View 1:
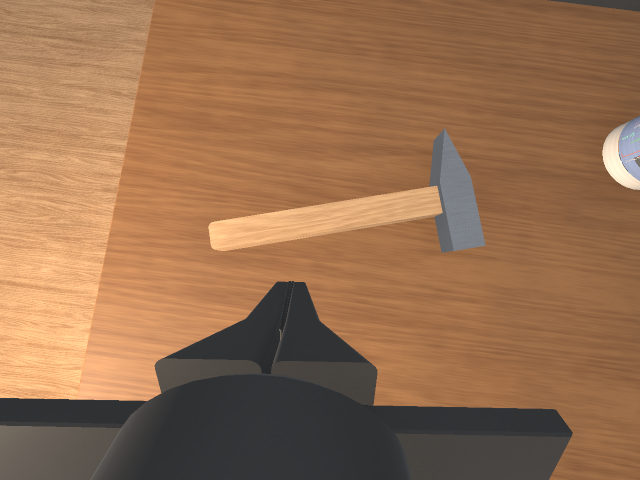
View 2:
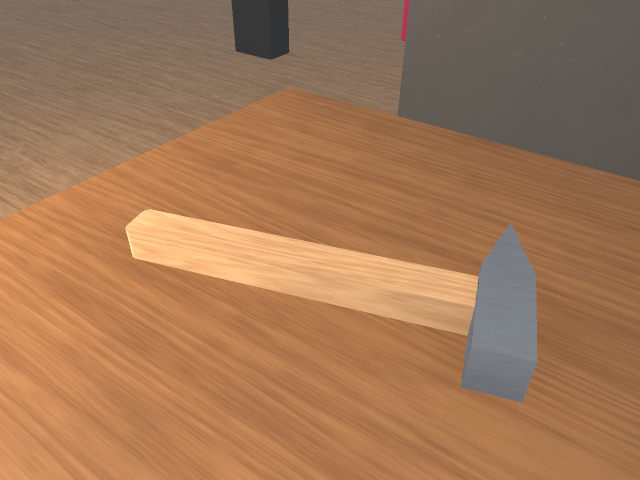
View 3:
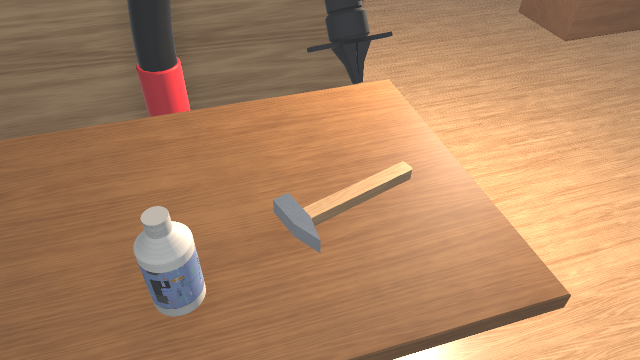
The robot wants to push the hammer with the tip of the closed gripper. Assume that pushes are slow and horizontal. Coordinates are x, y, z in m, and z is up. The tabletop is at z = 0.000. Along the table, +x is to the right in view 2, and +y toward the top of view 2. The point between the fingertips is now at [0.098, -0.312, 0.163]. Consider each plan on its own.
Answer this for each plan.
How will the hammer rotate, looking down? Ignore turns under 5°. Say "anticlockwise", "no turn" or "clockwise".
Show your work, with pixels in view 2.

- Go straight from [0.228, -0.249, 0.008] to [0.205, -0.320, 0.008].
Center of mass: [475, 305]
Path: [453, 244] to [435, 334]
Looking along the push, its line passes 0.015 m right of the center of mass.
Pushing on the right turns it counterclockwise.
Answer: anticlockwise

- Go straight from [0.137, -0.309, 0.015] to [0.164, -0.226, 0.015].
Center of mass: [475, 305]
Path: [291, 304] to [342, 210]
Looking along the push, its line passes 0.084 m left of the center of mass.
Pushing on the left turns it clockwise.
Answer: clockwise

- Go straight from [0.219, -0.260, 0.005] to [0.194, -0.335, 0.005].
Center of mass: [475, 305]
Path: [440, 259] to [417, 362]
Looking along the push, its line passes 0.021 m right of the center of mass.
Pushing on the right turns it counterclockwise.
Answer: anticlockwise
